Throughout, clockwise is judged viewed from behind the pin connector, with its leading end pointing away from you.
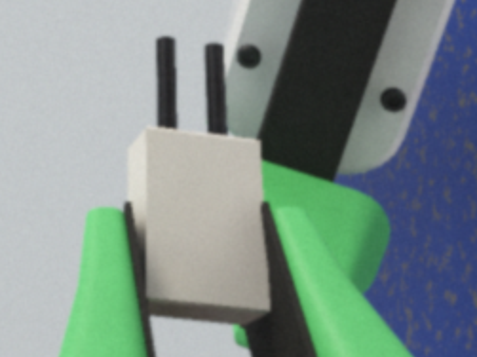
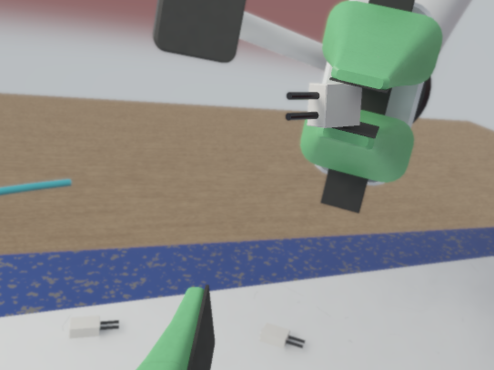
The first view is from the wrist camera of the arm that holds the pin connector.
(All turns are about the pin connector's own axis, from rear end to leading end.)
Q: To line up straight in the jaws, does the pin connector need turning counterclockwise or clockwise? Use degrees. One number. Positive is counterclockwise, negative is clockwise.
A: +9
